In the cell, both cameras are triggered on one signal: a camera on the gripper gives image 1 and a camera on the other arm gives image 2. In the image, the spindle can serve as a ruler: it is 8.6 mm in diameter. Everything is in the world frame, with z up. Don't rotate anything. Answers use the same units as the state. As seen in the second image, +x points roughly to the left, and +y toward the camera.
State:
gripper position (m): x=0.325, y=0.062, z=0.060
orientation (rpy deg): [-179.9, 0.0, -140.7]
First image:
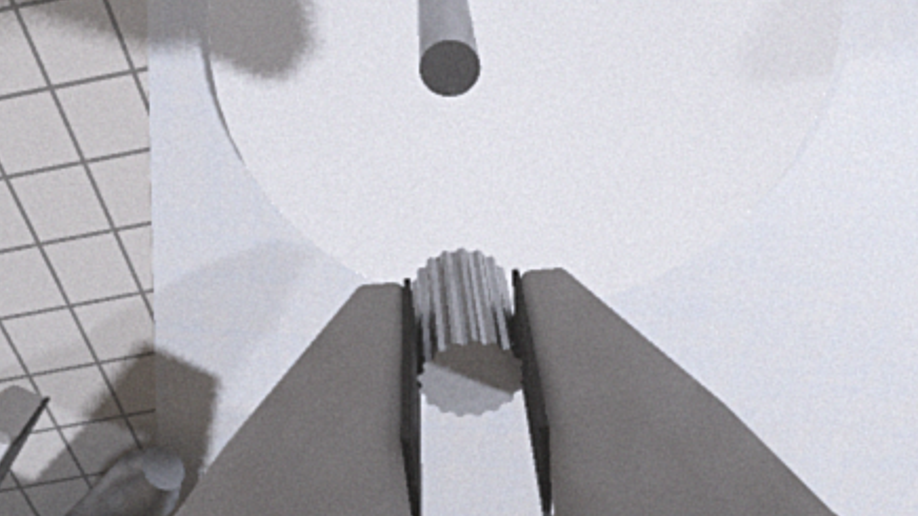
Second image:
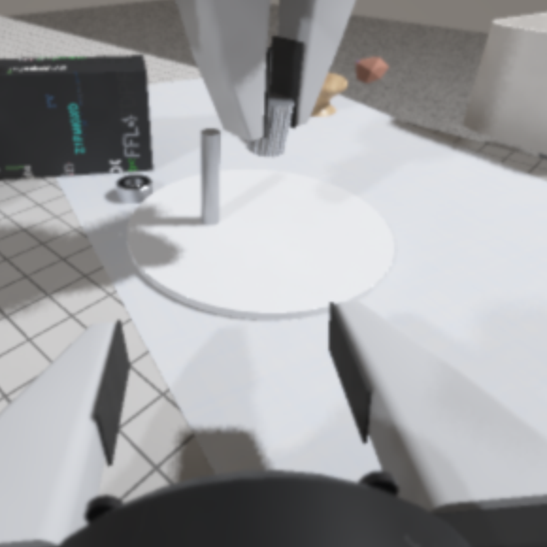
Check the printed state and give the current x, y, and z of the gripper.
x=0.325, y=0.062, z=0.060
